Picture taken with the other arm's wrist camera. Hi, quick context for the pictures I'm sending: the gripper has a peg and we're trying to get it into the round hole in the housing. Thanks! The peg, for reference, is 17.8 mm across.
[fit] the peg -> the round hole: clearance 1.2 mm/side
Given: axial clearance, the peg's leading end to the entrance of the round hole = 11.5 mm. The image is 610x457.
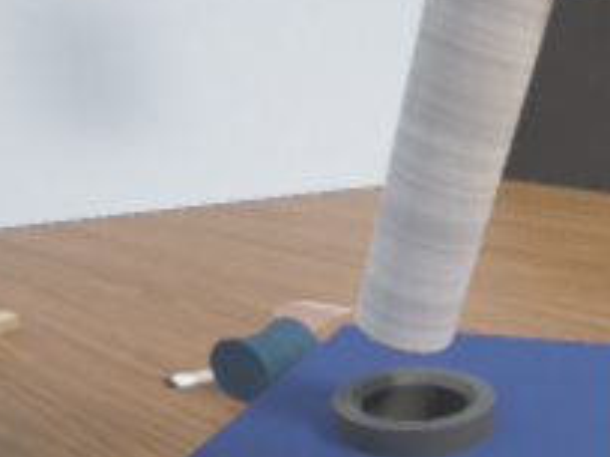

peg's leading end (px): x=402, y=335
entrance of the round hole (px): x=415, y=395
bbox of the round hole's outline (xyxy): [360, 375, 468, 417]
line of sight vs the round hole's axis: 66.9°
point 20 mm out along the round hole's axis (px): x=411, y=292
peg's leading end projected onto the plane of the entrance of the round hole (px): x=404, y=392
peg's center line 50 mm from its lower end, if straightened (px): x=390, y=30
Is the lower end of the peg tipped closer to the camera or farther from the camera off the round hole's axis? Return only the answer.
farther
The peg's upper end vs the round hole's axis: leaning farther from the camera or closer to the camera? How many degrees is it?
closer, 10.2°
